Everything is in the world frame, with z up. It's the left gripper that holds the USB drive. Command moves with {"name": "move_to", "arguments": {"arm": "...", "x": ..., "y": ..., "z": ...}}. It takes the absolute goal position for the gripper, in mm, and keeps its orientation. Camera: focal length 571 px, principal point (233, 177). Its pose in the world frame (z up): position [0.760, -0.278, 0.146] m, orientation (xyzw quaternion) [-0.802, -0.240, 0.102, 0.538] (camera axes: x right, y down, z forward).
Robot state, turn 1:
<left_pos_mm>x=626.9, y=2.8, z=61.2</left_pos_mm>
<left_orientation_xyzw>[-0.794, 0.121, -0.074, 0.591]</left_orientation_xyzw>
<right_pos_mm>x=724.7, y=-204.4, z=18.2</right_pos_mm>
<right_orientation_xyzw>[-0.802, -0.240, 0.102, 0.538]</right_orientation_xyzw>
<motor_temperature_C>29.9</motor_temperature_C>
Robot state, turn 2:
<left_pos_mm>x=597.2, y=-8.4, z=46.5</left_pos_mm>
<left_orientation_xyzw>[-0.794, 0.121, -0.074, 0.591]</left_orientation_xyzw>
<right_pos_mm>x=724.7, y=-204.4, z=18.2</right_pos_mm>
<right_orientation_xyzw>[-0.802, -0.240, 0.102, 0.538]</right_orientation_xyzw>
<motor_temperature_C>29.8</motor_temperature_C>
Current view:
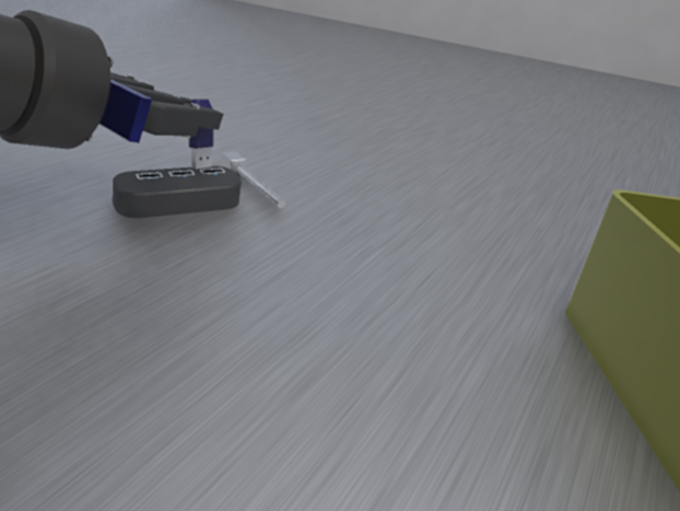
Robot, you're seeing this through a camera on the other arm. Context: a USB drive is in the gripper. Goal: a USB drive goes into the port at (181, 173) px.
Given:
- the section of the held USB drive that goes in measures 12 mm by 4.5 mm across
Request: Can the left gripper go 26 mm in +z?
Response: {"name": "move_to", "arguments": {"arm": "left", "x": 597.2, "y": -8.4, "z": 72.5}}
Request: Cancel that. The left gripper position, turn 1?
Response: x=626.9, y=2.8, z=61.2
